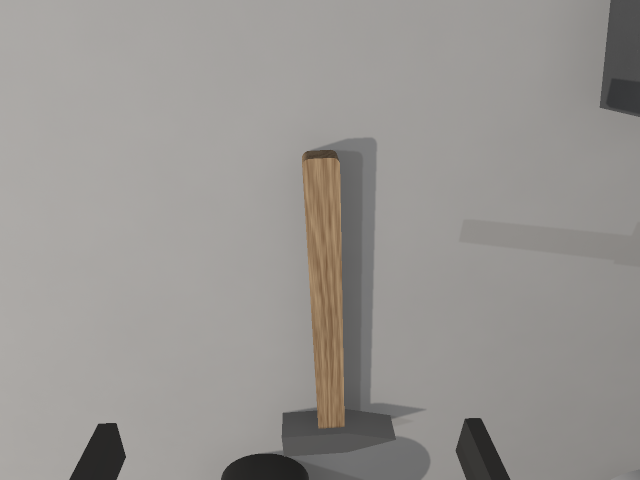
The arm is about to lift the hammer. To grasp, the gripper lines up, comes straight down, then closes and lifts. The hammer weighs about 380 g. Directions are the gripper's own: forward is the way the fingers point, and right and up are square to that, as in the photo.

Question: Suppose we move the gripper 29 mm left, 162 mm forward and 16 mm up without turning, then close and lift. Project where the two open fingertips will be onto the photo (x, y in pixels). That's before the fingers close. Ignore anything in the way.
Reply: (174, 181) and (325, 184)

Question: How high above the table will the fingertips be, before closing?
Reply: 5 mm

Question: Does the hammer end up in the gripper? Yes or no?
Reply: No
